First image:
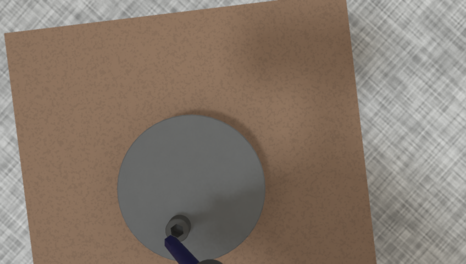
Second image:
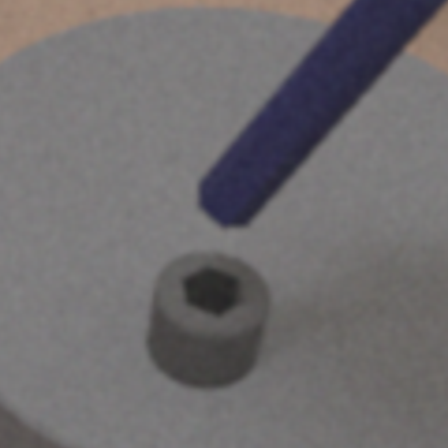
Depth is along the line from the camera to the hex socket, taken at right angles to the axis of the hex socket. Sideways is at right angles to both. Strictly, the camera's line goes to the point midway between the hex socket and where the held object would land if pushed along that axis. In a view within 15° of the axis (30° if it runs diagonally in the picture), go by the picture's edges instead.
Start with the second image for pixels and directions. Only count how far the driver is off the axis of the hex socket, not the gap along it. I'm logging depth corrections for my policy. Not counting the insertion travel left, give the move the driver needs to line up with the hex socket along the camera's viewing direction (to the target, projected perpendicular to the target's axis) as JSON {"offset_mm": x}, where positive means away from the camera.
{"offset_mm": 1.2}
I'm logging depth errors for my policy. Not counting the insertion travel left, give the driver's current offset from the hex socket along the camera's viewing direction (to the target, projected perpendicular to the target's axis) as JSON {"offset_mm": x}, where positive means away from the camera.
{"offset_mm": -1.2}
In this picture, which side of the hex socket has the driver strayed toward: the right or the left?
It has strayed toward the left.
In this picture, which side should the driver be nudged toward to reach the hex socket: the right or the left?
It should be nudged toward the right.
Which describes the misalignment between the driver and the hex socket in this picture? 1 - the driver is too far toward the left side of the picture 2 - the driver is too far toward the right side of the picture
1
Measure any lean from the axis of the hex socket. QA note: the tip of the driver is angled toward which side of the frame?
Left
